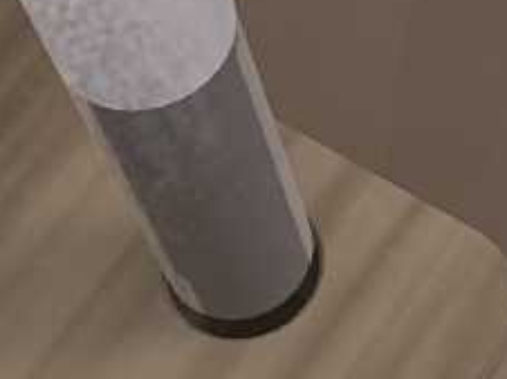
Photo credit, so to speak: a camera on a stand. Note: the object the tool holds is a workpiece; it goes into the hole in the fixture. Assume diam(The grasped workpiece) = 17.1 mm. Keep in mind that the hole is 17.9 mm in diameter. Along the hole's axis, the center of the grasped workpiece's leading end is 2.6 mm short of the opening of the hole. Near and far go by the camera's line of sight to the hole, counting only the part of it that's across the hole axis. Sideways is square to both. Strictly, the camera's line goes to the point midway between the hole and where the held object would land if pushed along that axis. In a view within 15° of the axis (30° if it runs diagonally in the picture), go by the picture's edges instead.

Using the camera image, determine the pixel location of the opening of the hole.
[242, 265]
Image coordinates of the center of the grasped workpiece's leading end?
[240, 253]
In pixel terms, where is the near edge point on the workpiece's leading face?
[264, 309]
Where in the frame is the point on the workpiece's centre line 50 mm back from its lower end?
[144, 30]
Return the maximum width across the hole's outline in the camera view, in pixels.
156 px
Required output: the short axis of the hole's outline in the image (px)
137 px
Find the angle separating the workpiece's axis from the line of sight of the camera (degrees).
27 deg
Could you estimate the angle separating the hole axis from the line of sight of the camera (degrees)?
26 deg
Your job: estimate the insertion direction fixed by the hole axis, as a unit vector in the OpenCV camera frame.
[0.04, 0.50, 0.87]
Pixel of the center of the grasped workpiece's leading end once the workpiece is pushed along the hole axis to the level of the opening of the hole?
[244, 262]
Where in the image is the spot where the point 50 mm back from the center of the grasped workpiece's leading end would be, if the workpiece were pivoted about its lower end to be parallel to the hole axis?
[143, 30]
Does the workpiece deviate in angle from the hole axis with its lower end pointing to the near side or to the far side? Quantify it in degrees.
0 deg
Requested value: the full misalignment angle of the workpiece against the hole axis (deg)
0 deg
